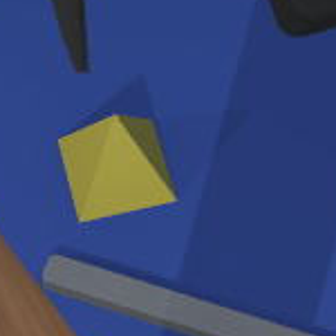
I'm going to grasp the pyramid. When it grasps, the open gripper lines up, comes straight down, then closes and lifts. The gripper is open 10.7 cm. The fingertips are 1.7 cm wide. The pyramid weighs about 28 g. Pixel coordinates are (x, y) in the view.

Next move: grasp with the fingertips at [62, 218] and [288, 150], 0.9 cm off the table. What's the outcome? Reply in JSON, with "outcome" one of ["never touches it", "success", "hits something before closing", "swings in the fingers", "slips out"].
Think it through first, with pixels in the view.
Way in: clear.
The fingers overlap it by 1.1 cm from their tips.
They meet a corner or a slope.
That's too steep for friction to hold.
Answer: {"outcome": "slips out"}
